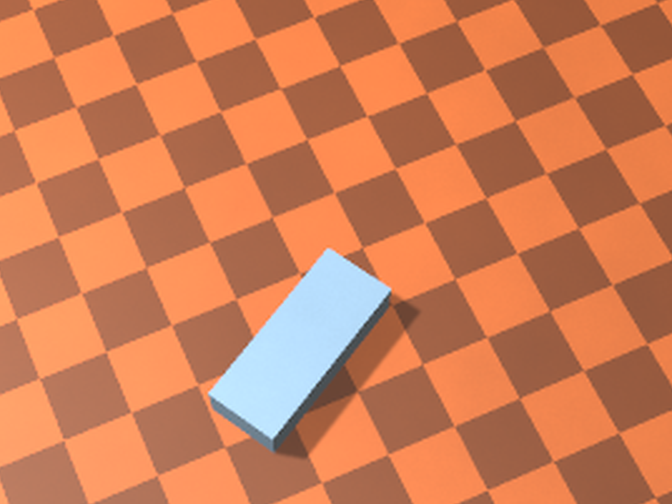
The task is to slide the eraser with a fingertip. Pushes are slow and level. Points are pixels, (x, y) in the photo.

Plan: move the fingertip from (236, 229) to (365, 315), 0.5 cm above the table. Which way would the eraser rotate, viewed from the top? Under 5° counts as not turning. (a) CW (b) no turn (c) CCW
a
